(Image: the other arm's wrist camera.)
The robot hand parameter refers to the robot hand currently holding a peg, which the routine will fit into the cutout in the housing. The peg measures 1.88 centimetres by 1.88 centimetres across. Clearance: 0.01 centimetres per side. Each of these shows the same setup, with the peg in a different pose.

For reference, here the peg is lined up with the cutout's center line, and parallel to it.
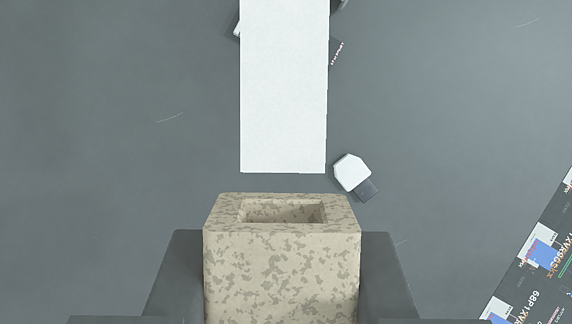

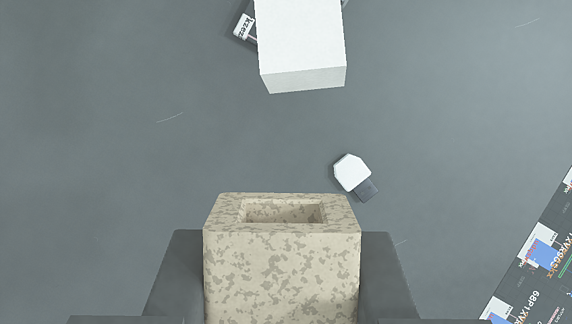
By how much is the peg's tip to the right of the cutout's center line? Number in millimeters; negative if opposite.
5
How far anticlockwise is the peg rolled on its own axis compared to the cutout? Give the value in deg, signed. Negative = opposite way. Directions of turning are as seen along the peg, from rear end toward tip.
-4
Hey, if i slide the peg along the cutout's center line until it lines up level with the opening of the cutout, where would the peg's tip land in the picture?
[302, 209]
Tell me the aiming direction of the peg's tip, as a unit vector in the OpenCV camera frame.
[0.08, 0.99, -0.10]

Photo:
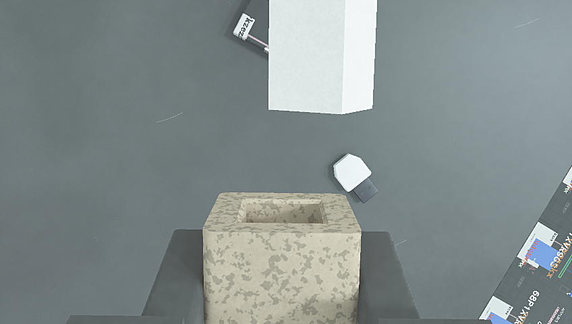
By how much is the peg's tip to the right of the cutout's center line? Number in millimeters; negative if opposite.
9
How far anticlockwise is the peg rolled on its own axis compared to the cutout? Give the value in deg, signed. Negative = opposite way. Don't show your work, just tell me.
-30
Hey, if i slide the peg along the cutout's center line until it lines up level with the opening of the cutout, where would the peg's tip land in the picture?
[319, 206]
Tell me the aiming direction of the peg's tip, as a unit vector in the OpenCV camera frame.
[-0.01, 0.98, 0.19]

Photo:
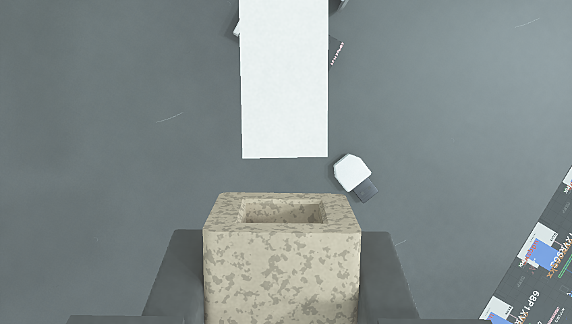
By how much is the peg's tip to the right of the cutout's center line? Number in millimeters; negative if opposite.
0
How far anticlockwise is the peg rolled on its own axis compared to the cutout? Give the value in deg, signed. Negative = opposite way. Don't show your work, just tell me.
3
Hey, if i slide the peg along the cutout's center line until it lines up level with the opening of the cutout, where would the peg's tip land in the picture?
[282, 210]
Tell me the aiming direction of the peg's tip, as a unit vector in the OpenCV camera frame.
[0.01, 0.98, 0.18]

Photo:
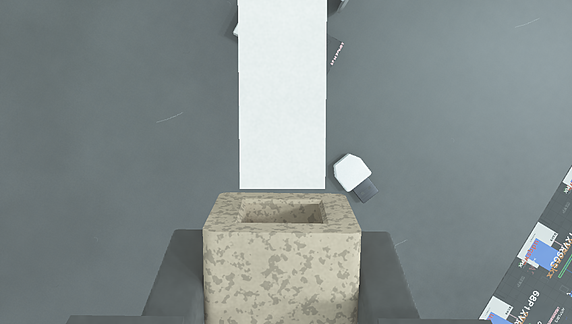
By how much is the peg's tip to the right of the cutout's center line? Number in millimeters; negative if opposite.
0
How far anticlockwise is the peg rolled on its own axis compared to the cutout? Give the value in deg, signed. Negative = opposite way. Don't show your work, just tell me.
-1
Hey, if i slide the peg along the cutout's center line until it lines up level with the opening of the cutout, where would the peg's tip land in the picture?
[283, 212]
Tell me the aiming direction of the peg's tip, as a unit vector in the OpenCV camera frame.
[0.00, 0.99, 0.11]

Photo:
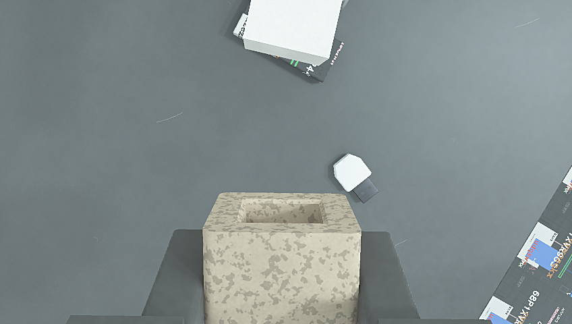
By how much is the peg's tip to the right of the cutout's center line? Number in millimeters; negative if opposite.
0
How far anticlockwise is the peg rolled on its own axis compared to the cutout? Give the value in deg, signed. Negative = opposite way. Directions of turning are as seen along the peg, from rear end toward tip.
3
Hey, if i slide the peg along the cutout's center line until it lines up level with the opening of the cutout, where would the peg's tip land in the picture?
[282, 210]
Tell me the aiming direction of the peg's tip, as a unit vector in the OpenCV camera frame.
[-0.22, 0.97, 0.08]

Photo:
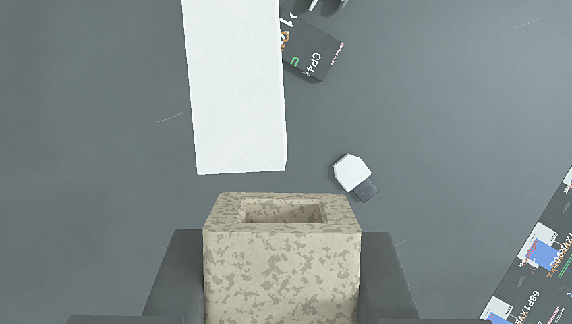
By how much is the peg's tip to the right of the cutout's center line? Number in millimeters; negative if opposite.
-9
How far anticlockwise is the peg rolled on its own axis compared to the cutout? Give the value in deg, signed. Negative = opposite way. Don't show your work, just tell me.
-2
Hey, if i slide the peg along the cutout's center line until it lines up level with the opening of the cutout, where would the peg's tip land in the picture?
[245, 214]
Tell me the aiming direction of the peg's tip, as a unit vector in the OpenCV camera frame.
[0.06, 0.98, 0.19]
